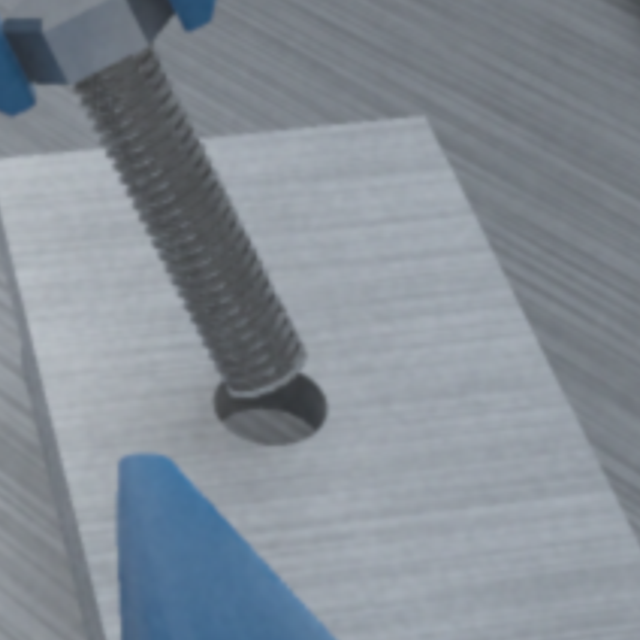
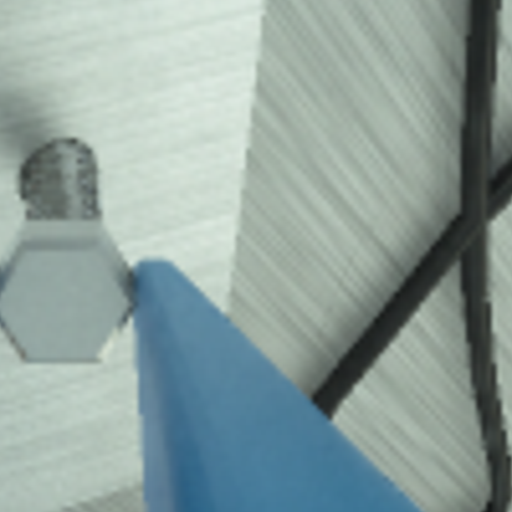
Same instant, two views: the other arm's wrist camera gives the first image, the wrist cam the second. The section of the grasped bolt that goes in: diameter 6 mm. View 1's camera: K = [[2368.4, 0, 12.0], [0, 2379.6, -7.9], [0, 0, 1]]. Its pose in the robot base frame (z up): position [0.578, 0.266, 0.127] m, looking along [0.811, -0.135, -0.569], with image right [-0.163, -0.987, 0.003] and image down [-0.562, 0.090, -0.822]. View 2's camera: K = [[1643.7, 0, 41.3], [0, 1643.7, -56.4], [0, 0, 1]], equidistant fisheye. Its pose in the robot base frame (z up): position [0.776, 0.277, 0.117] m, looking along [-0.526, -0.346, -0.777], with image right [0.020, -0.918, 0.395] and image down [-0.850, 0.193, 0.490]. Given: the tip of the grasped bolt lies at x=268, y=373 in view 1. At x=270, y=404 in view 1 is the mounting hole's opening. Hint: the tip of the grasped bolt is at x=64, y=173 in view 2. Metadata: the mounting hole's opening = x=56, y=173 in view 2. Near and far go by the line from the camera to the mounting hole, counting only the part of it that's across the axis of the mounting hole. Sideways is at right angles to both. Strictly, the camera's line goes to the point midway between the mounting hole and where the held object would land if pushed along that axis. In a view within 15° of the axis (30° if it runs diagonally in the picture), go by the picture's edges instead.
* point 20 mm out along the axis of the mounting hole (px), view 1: x=291, y=163
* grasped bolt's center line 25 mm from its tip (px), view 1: x=101, y=43
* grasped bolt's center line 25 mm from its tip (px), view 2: x=62, y=282
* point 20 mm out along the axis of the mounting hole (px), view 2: x=159, y=324
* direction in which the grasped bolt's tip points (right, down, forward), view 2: [0.02, -0.18, 0.98]
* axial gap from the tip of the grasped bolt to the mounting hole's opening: 1.6 mm
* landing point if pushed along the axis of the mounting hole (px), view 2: x=57, y=162
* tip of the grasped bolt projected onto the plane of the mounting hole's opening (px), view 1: x=266, y=391
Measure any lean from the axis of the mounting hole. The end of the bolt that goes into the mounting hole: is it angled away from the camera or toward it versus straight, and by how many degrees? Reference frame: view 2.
Away from the camera, 31°
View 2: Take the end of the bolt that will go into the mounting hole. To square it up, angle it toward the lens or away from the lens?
Toward the lens
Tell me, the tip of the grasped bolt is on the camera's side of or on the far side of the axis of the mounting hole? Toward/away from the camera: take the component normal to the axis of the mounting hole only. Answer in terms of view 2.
camera's side
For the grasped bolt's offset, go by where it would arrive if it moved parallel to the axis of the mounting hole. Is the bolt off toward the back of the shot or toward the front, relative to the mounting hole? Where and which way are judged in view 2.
Toward the front
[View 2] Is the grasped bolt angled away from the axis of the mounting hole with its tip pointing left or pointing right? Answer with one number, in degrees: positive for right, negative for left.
11
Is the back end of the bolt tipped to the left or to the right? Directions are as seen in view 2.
left
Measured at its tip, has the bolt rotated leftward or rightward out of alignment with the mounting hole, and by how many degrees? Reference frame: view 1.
Rightward, 29°
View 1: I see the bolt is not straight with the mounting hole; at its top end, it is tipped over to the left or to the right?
It is tipped to the left.
